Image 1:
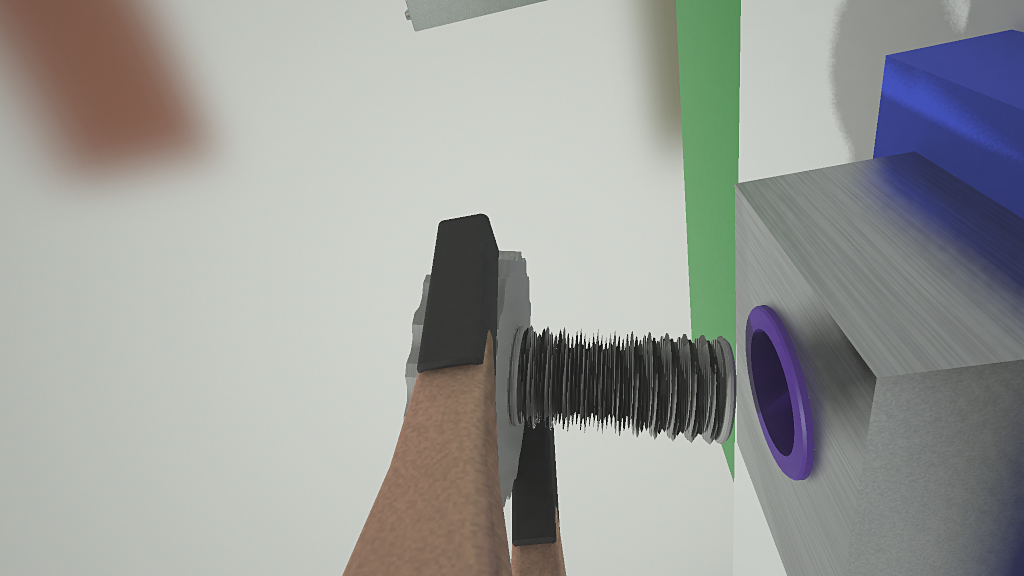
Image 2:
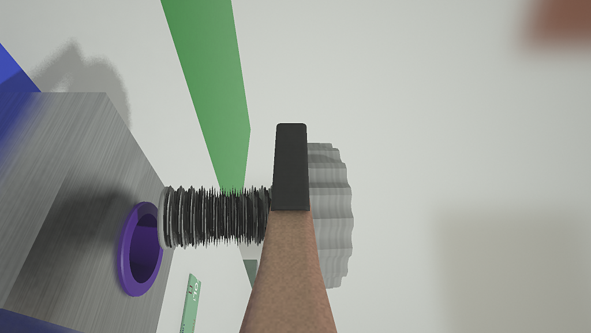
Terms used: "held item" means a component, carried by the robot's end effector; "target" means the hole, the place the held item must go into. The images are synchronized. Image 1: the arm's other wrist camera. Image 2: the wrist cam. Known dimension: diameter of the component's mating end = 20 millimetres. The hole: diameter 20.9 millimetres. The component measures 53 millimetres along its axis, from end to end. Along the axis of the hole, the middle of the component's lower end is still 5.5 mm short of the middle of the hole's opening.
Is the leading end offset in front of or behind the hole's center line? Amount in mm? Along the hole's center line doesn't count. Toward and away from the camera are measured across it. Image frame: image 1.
behind, 9 mm

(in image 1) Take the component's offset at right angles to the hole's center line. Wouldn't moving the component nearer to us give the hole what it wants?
Yes

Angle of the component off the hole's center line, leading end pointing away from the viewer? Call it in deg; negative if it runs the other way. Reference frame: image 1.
2

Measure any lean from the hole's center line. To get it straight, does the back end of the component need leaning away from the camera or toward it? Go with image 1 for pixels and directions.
Away from the camera

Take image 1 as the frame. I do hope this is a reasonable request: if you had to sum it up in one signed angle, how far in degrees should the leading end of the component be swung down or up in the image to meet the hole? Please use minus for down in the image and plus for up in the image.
+11°

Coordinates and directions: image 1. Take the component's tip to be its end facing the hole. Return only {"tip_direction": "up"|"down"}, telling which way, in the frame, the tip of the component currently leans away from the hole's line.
{"tip_direction": "down"}
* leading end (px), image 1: (724, 390)
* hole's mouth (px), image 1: (770, 391)
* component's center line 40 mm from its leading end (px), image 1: (509, 375)
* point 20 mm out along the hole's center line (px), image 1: (648, 406)
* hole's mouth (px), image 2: (146, 247)
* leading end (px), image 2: (163, 217)
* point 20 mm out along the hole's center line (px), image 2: (210, 247)
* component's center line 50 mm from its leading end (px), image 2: (319, 213)
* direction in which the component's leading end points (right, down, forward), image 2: [-0.98, -0.01, -0.20]
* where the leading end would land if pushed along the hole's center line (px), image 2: (145, 217)
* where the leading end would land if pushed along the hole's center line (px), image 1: (755, 386)

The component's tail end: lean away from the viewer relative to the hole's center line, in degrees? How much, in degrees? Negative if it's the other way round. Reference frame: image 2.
12

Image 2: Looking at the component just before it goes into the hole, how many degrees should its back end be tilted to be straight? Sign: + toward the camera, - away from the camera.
+12°

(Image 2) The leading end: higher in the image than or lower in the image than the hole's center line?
higher
